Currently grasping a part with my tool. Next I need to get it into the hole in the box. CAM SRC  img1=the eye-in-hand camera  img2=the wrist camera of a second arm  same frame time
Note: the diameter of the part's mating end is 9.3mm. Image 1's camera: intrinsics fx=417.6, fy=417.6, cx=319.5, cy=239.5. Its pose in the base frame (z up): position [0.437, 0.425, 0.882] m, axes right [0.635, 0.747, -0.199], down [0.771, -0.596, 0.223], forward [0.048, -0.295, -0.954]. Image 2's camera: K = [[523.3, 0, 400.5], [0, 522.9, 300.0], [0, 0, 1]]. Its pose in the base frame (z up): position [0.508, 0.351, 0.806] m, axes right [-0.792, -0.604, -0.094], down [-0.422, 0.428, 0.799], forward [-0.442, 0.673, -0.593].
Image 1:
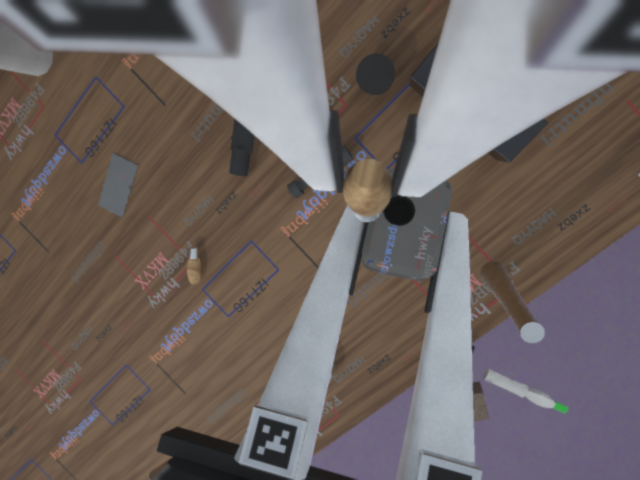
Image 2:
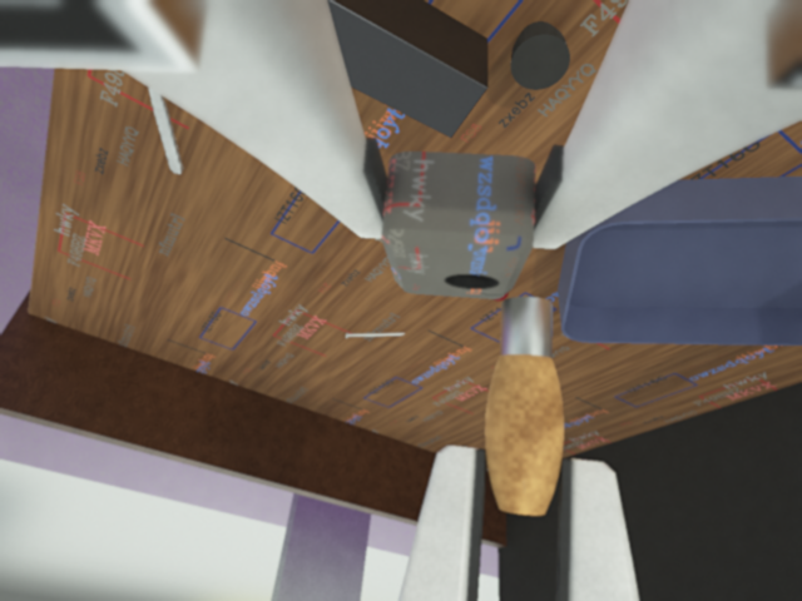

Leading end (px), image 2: (526, 302)
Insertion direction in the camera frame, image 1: [0.10, 0.16, 0.98]
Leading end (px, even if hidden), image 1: (367, 208)
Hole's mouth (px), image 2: (471, 282)
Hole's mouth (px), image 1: (399, 210)
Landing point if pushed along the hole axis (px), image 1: (367, 211)
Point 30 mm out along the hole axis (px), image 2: (461, 440)
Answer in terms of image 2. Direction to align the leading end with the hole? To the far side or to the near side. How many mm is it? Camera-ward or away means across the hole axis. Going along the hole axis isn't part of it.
Far side, 2 mm
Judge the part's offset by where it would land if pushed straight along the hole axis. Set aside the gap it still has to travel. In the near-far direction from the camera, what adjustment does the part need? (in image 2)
Move it farther from the camera.
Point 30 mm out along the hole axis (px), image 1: (409, 184)
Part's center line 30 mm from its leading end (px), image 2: (522, 471)
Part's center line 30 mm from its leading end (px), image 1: (367, 181)
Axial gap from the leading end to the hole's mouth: 4 mm
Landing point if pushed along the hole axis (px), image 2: (527, 281)
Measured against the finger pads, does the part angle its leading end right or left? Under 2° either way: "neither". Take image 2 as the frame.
neither
